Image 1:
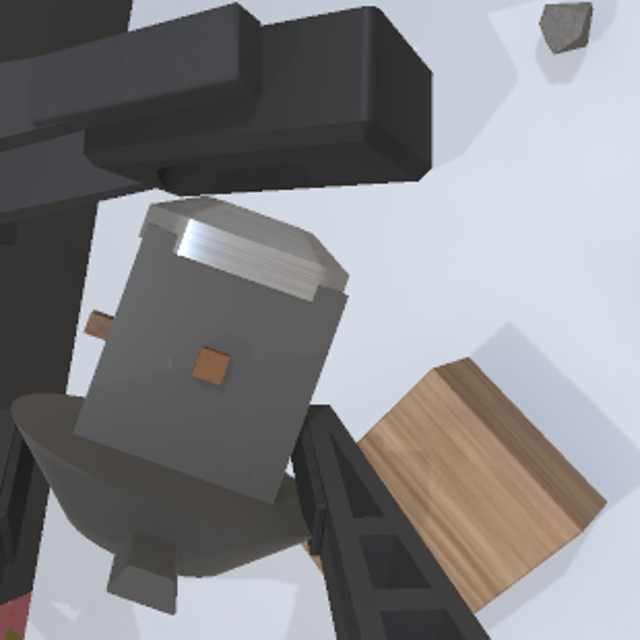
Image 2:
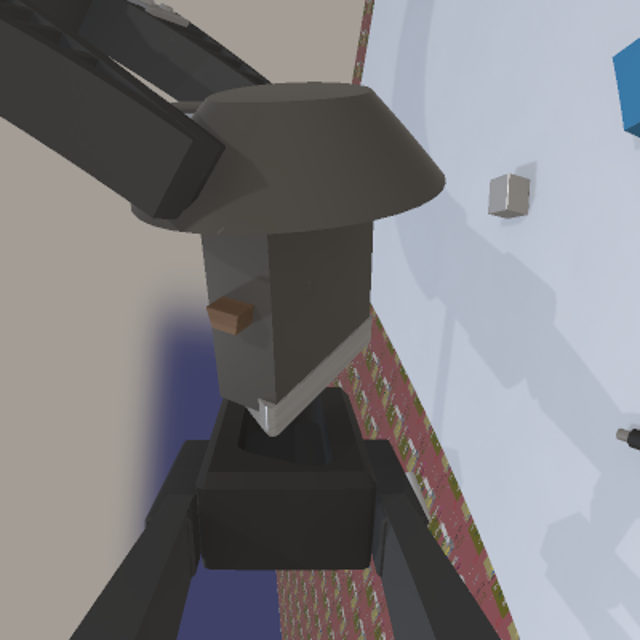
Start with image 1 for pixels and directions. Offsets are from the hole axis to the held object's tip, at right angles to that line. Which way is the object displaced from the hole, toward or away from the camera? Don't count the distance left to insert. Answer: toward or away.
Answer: away

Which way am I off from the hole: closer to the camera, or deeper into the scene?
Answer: Deeper into the scene.

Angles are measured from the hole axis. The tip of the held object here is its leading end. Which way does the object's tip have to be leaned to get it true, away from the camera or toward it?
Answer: Away

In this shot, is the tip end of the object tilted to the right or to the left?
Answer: It's tilted to the right.

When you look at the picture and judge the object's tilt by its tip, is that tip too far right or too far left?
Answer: The tip is too far right.

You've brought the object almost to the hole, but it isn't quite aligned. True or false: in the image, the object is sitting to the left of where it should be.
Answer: False

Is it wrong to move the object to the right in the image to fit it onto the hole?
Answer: Yes
